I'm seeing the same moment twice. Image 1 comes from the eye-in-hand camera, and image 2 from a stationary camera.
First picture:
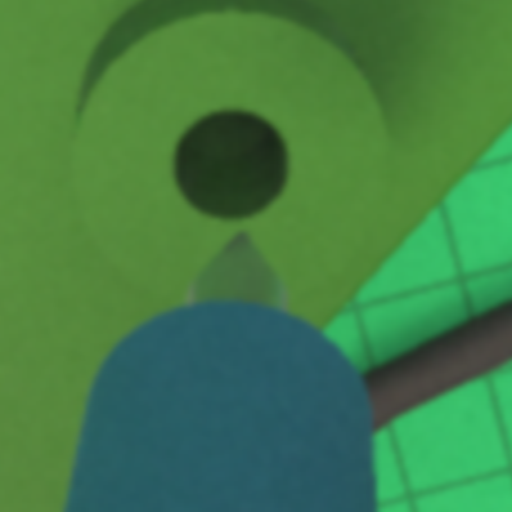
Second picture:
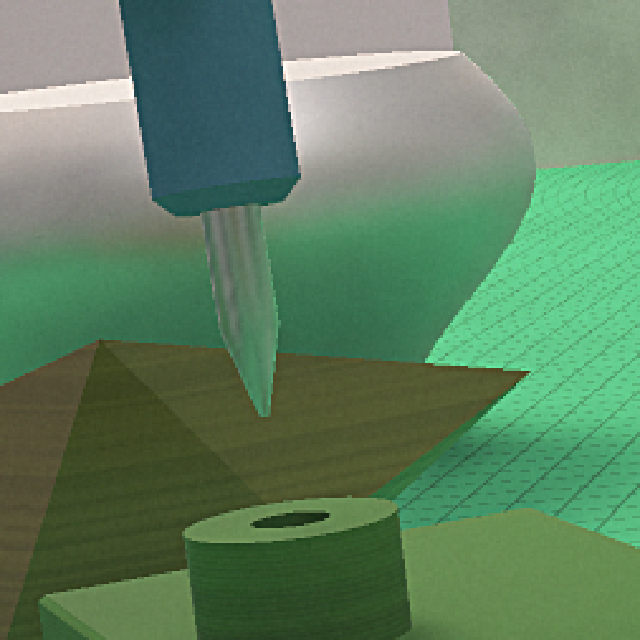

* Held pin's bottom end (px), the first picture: (242,237)
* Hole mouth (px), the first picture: (231,164)
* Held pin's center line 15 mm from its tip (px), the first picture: (233,354)
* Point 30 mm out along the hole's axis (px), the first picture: (260,336)
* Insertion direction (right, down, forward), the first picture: [-0.03, -0.26, 0.97]
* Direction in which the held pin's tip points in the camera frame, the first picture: [0.06, -0.36, 0.93]
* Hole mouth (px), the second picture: (290,519)
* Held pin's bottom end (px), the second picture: (264,416)
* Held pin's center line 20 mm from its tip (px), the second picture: (231,215)
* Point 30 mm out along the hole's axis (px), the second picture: (252,219)
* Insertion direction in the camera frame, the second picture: [0.10, 0.98, 0.18]
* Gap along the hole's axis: 10.5 mm
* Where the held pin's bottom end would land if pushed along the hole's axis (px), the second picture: (277,520)
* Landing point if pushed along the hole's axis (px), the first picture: (233,185)

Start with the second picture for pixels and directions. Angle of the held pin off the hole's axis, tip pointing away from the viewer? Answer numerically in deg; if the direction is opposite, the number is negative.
-7

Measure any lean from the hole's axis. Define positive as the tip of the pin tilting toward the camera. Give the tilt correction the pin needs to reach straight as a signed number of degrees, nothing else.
-7

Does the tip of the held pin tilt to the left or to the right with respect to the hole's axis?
Right

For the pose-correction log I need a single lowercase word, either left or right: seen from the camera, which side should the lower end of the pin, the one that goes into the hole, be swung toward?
left

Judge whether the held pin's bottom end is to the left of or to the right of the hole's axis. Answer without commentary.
Left

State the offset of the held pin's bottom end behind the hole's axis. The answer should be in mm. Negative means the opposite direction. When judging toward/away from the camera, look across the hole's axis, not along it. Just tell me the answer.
0.7
